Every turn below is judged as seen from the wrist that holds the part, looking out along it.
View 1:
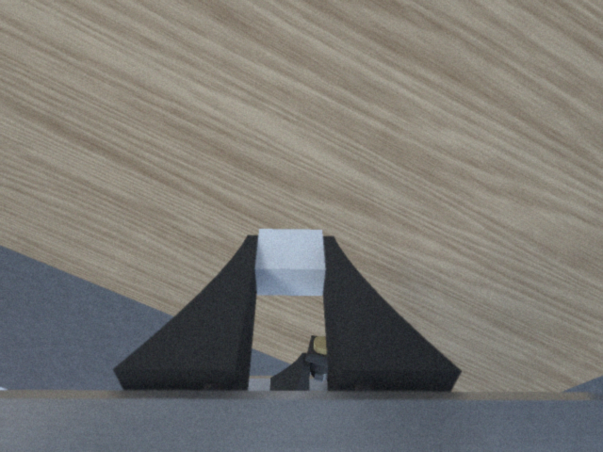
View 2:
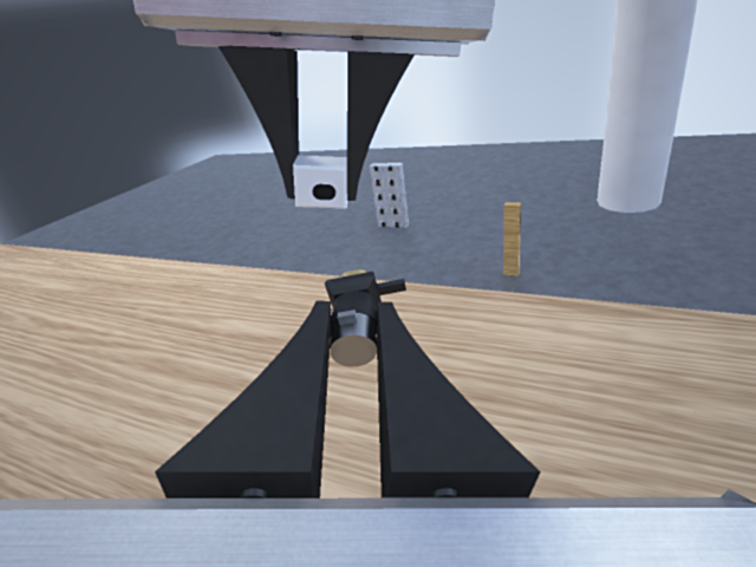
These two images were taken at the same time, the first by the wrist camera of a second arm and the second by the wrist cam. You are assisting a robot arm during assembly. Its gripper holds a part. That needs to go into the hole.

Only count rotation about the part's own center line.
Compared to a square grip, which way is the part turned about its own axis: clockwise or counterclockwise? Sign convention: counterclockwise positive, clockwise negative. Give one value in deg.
+14.4
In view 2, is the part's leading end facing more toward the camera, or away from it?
away
